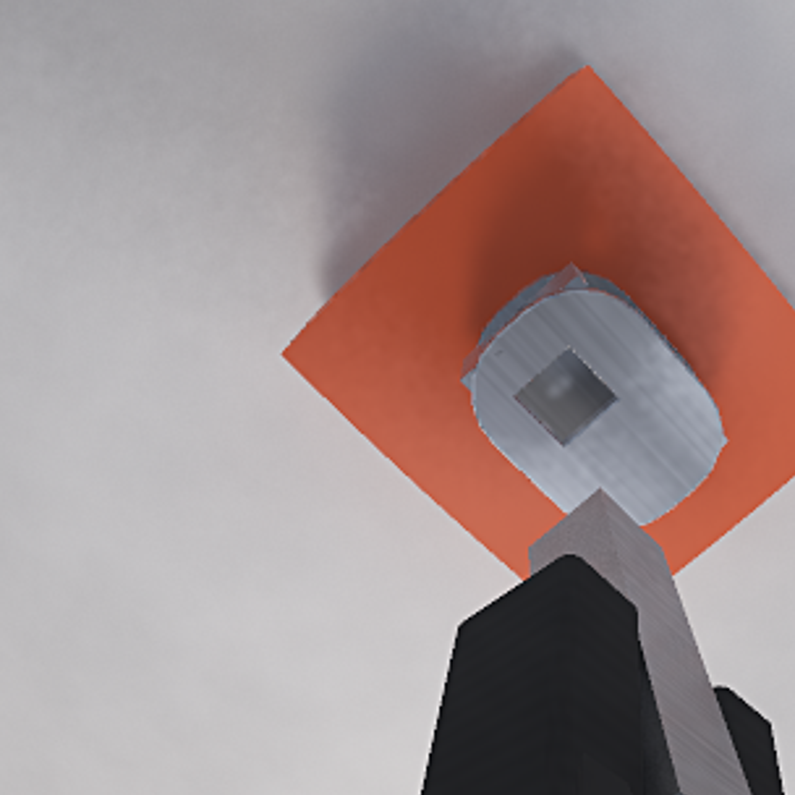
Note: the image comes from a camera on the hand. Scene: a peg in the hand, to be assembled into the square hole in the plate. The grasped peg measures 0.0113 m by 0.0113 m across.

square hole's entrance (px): (566, 398)
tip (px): (595, 548)
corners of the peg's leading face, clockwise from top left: (528, 547), (600, 487), (662, 547), (591, 603)
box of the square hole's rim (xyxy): [514, 348, 618, 445]
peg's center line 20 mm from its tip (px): (617, 648)
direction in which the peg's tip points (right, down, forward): [-0.11, -0.28, 0.95]
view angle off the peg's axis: 31°
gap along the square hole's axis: 51.4 mm
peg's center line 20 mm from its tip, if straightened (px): (617, 648)
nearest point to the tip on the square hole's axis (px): (600, 544)
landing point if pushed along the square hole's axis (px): (564, 400)
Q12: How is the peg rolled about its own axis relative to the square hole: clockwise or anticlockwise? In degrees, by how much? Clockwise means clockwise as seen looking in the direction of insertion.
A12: 0°
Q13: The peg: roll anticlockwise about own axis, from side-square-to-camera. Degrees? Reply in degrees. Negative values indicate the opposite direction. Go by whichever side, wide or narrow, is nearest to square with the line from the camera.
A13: +31
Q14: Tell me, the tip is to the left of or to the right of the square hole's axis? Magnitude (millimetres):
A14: 0.6 mm left
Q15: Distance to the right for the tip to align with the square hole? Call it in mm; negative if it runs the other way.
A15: +0.6
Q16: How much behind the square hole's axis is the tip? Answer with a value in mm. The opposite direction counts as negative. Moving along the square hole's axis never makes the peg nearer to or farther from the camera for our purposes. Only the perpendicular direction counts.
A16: +0.3
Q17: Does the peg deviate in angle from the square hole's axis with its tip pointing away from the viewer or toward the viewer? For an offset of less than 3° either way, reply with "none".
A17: none
